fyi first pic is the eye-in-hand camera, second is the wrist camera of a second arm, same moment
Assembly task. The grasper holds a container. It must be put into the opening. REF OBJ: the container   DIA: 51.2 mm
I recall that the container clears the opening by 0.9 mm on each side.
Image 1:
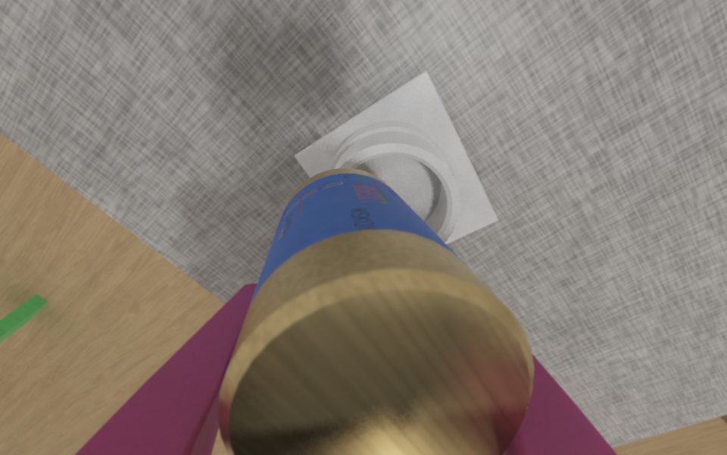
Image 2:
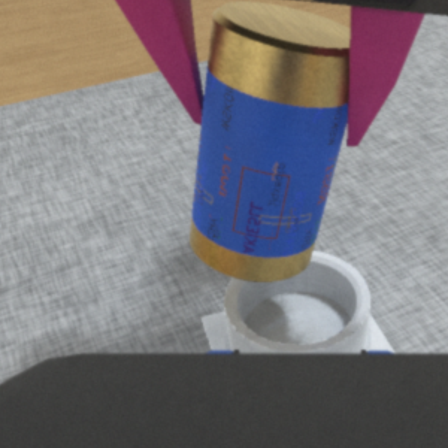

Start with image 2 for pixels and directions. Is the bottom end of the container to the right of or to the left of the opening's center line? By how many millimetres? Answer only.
18.5 mm left
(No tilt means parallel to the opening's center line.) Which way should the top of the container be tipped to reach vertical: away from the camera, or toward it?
toward
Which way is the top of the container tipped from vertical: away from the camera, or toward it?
away
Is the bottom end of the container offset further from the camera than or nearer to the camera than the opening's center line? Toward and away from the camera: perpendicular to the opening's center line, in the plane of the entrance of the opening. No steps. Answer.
further
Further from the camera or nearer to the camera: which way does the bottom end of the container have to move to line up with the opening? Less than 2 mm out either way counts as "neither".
nearer
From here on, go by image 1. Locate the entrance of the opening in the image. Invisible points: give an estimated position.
[391, 211]
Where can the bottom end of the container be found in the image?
[344, 229]
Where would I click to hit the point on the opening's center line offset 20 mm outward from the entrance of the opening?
[392, 232]
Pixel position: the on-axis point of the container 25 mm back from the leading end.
[349, 254]
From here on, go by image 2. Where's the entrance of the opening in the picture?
[296, 295]
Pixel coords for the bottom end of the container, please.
[250, 248]
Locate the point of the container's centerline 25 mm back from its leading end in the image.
[260, 195]
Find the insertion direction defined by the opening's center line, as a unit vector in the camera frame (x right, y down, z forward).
[0.01, 0.70, 0.71]
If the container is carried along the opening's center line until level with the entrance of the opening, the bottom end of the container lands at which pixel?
[254, 286]
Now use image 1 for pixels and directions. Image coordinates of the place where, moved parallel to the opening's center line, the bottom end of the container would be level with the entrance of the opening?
[349, 206]
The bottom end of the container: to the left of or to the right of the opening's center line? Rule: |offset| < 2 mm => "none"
left
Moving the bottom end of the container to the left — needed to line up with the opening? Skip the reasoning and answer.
no
